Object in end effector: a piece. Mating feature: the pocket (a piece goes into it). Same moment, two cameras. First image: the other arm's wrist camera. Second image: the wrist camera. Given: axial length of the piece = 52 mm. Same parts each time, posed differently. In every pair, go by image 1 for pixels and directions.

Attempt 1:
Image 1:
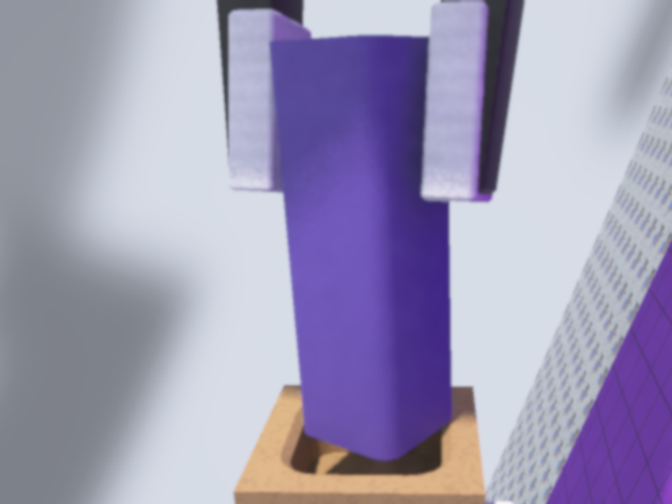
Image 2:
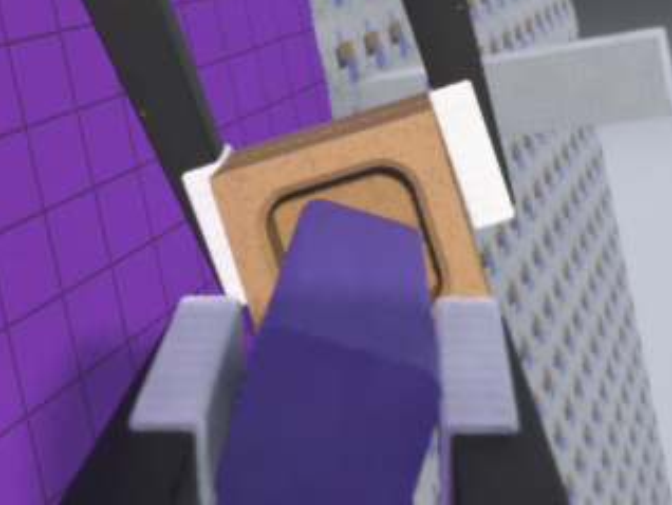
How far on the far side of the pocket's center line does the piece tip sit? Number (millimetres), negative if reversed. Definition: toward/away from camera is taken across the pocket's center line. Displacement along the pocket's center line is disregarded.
+2
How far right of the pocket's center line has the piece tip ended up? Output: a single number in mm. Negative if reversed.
+1
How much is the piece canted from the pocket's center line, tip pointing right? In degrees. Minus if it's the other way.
+1
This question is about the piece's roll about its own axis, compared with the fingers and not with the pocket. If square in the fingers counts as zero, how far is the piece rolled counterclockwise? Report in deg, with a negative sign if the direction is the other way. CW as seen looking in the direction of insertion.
-17

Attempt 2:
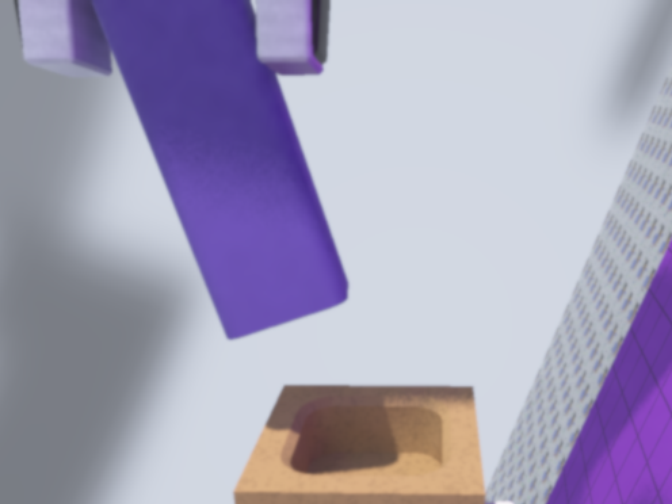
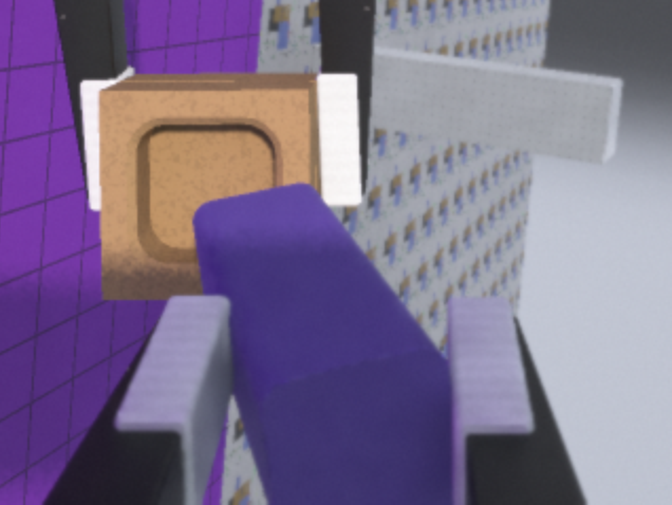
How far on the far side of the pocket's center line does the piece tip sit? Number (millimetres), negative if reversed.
+5
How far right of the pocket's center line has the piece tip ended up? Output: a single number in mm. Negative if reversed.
-10
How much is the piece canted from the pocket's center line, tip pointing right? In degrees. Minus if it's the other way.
+16
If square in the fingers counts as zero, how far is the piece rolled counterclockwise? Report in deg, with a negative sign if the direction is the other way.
+7

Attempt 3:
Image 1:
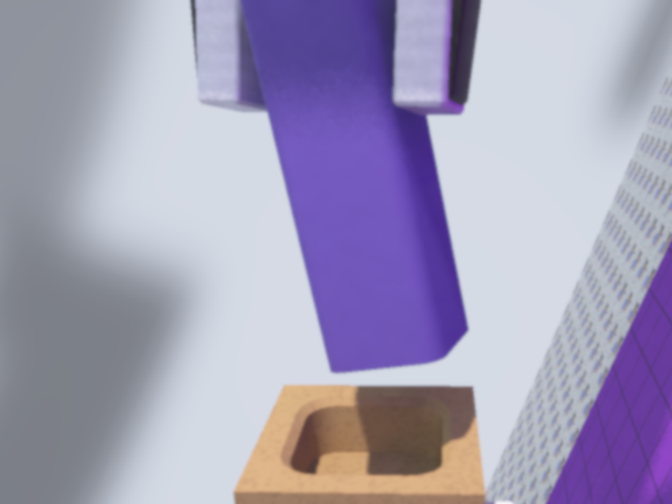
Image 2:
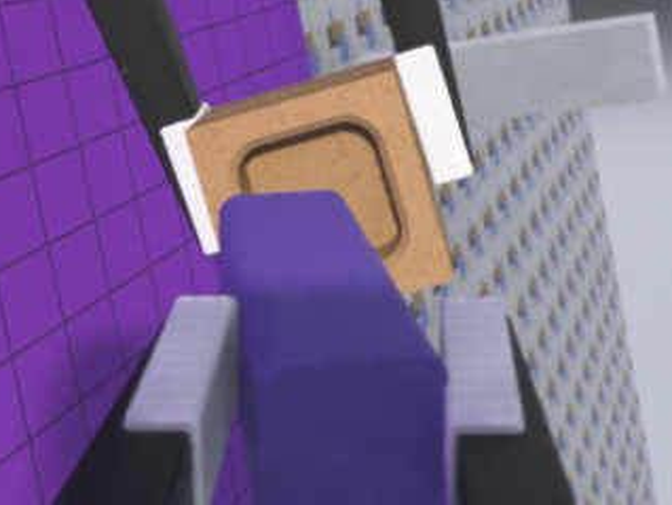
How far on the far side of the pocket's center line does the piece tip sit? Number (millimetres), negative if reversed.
+2
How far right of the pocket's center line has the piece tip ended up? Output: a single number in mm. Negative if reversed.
+5
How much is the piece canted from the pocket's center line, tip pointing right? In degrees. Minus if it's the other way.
+11
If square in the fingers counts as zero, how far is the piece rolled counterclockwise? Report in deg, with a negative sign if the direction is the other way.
0

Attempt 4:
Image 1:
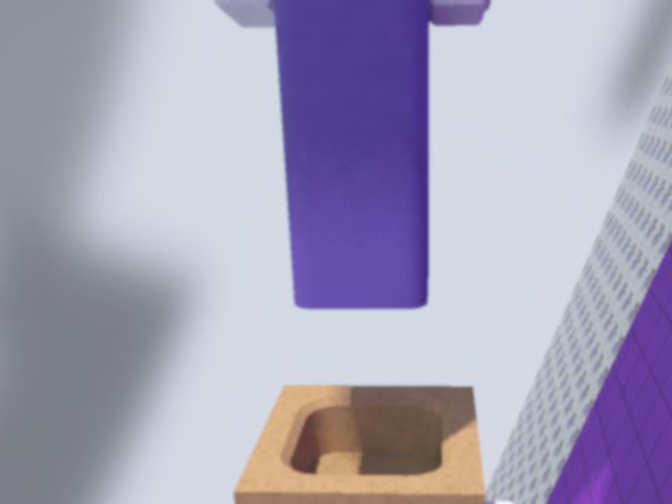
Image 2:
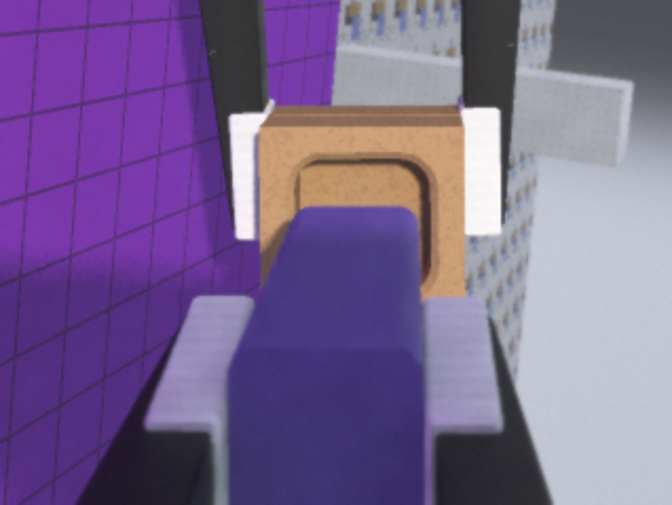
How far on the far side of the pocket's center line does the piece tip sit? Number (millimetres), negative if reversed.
0
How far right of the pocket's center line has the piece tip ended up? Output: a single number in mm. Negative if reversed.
0
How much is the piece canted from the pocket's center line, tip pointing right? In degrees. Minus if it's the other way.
0
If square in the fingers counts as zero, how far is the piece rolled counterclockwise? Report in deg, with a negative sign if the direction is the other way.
0

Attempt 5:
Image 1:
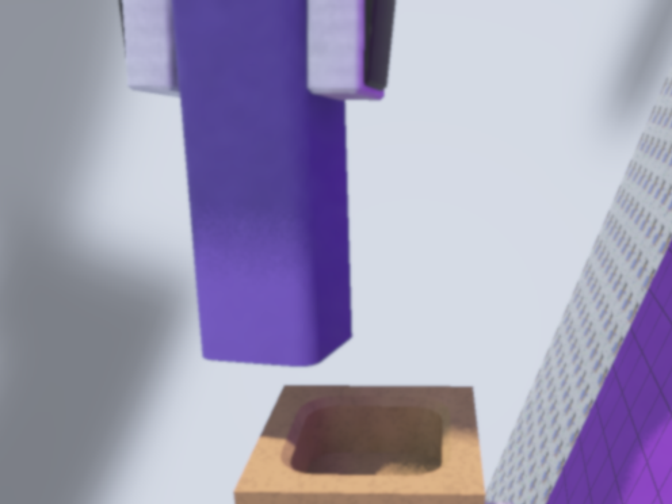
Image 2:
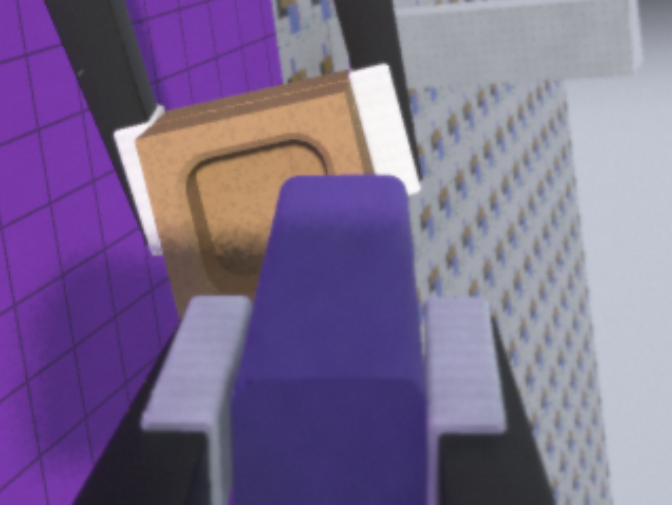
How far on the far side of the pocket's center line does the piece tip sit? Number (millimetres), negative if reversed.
+3
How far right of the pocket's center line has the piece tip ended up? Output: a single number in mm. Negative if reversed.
-12
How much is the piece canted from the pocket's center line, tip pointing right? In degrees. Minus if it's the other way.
-1
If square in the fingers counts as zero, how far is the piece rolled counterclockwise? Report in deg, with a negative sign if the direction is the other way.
0
